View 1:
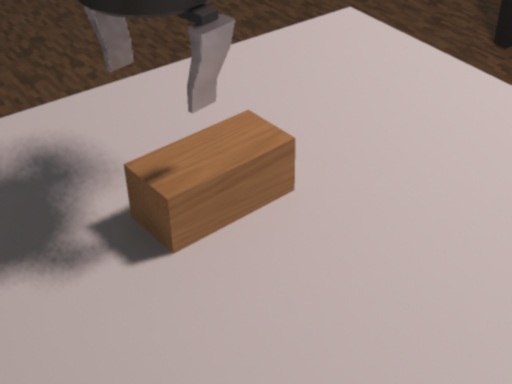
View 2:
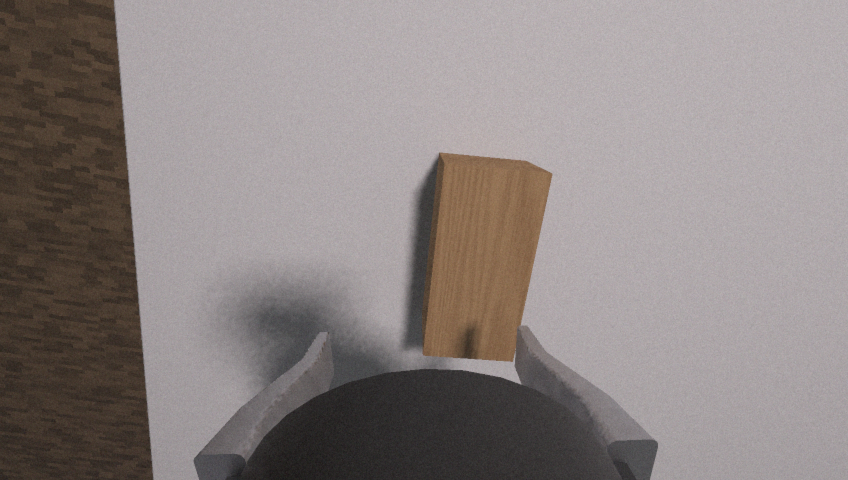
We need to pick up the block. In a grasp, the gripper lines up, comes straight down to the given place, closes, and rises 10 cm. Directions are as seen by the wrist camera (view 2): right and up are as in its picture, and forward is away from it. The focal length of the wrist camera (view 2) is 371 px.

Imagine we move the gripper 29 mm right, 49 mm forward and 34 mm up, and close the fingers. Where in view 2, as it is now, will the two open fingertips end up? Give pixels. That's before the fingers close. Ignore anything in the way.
[412, 257] and [549, 253]

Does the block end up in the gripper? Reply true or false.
true

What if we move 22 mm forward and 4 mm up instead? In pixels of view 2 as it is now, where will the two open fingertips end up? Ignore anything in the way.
[344, 327] and [503, 322]

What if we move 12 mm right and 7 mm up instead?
[362, 333] and [546, 328]

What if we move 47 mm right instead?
[454, 353] and [638, 347]

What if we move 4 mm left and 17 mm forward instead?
[332, 341] and [497, 335]

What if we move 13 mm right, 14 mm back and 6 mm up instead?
[358, 349] and [563, 343]

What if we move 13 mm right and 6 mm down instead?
[365, 369] and [549, 363]

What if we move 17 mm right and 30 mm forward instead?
[384, 333] and [536, 328]

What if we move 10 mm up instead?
[331, 327] and [515, 322]
